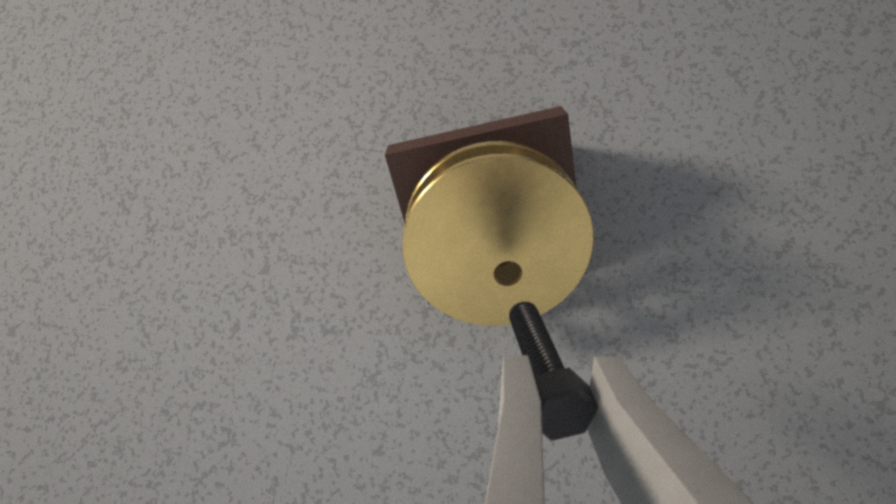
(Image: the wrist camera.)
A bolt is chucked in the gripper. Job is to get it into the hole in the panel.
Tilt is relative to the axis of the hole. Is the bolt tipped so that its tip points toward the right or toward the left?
Its tip points toward the left.

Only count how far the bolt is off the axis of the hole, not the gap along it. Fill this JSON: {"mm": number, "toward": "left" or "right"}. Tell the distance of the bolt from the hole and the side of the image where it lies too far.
{"mm": 2.1, "toward": "right"}

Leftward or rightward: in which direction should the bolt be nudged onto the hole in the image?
Leftward

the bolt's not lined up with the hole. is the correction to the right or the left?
to the left

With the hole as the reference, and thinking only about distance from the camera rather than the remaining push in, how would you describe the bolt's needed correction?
Closer to the camera
